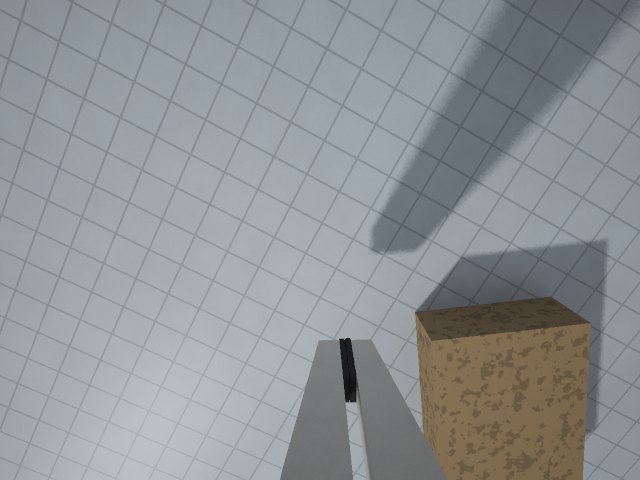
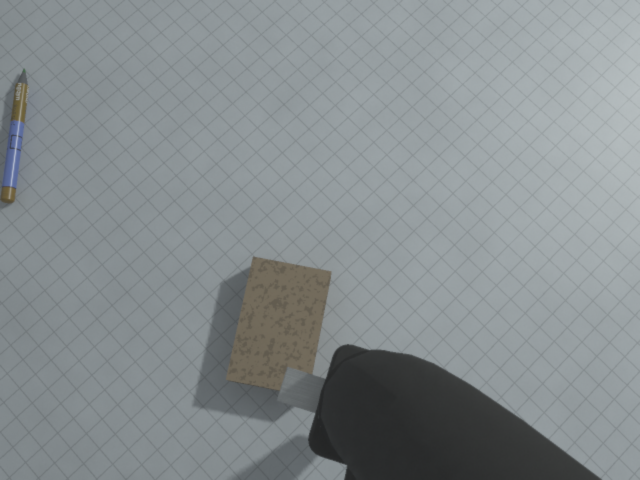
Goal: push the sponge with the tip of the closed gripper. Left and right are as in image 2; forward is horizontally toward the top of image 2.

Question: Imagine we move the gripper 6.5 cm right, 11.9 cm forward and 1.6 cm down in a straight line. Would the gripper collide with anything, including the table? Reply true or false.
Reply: false
